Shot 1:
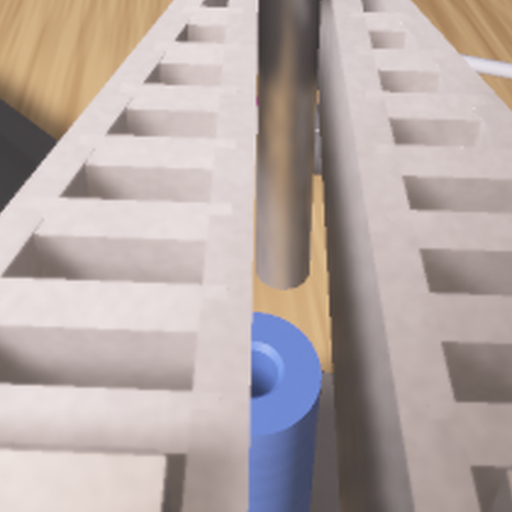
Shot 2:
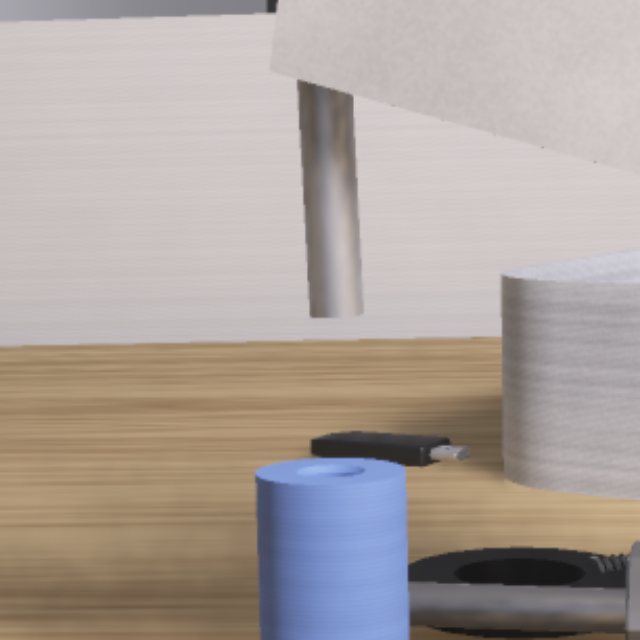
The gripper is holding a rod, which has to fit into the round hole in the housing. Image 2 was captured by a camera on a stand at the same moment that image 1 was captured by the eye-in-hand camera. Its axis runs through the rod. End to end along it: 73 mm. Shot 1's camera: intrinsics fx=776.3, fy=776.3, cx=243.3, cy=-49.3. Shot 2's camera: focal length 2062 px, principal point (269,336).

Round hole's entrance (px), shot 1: (252,368)
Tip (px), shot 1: (282,268)
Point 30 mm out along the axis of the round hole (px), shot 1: (259,193)
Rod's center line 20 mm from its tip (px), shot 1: (285,133)
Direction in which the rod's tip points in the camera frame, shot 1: [0.00, 0.92, 0.38]
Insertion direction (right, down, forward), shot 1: [-0.02, 0.91, 0.40]
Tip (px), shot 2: (336,314)
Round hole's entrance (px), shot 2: (330,470)
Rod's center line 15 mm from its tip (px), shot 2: (330,193)
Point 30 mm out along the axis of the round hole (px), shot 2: (324,227)
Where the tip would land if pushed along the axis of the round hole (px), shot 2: (340,466)
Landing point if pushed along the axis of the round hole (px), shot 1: (276,374)
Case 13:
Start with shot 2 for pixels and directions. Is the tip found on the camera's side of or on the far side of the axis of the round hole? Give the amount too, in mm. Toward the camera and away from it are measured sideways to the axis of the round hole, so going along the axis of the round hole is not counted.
3.1 mm to the far side
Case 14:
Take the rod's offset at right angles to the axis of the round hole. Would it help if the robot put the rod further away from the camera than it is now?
No
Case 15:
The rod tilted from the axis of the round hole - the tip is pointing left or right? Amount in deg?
2° right
